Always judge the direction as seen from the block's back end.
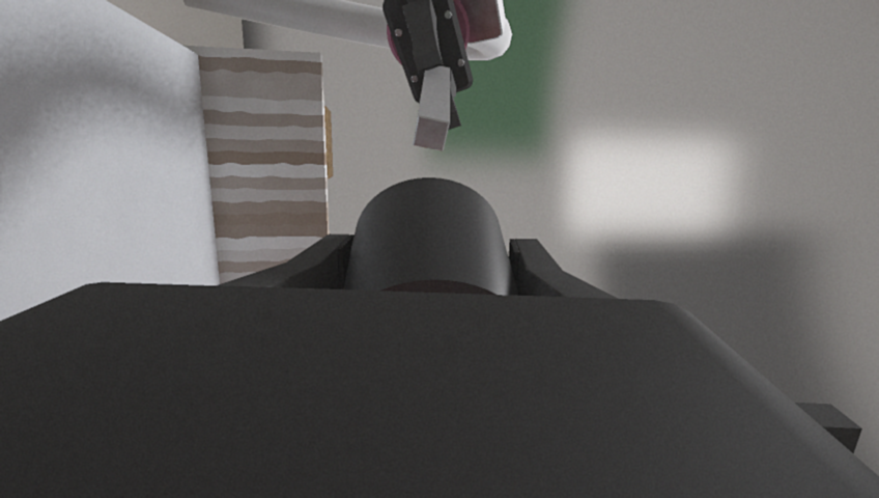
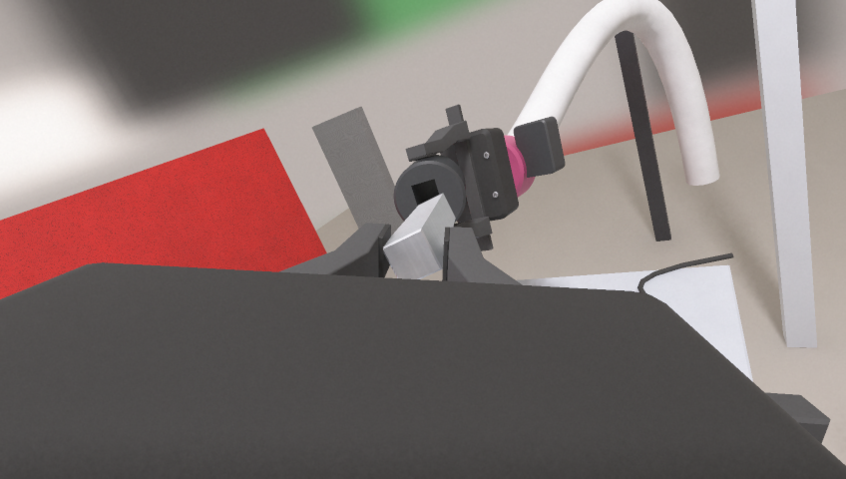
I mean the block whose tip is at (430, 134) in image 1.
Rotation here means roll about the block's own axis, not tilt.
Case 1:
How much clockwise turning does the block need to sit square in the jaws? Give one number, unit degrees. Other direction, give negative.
29

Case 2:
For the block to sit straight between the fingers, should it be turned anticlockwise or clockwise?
Clockwise
